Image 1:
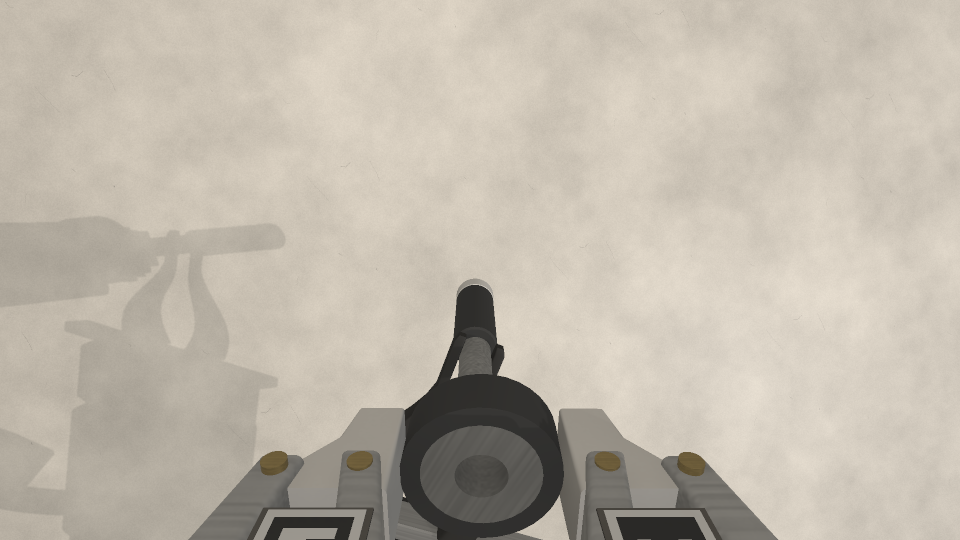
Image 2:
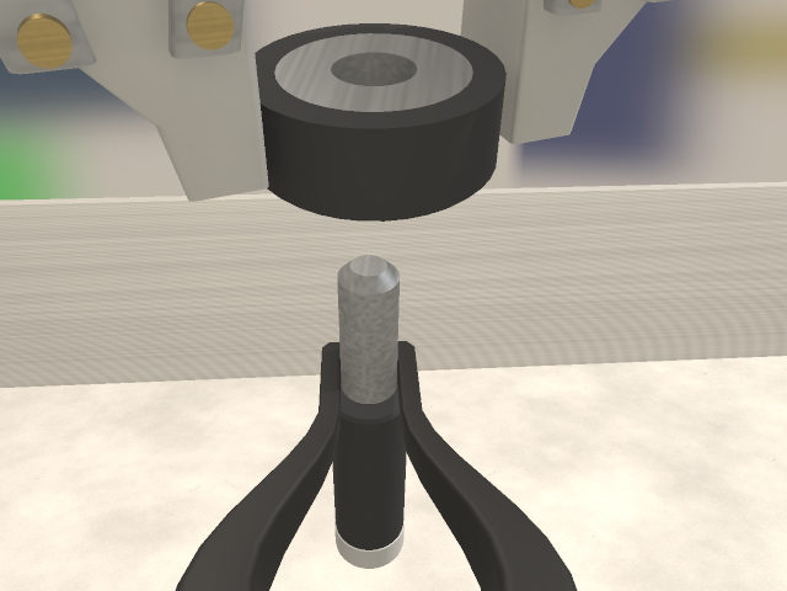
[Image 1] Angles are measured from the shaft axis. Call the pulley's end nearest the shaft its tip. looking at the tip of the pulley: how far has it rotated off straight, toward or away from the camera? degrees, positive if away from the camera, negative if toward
-2°
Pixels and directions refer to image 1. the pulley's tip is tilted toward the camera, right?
yes
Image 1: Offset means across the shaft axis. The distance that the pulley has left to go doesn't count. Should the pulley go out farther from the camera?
Yes
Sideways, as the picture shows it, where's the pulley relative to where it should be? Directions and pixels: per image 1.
Too far right
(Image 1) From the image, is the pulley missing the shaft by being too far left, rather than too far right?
No
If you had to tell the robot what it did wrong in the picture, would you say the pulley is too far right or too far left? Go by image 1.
I'd say it's too far right.
